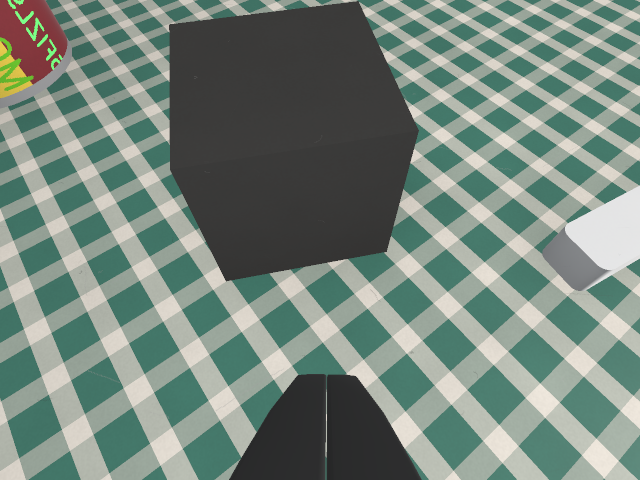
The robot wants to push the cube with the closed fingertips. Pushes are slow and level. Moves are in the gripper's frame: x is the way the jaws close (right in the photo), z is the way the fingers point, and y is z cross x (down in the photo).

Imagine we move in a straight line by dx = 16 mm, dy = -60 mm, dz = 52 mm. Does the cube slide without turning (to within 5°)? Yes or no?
No
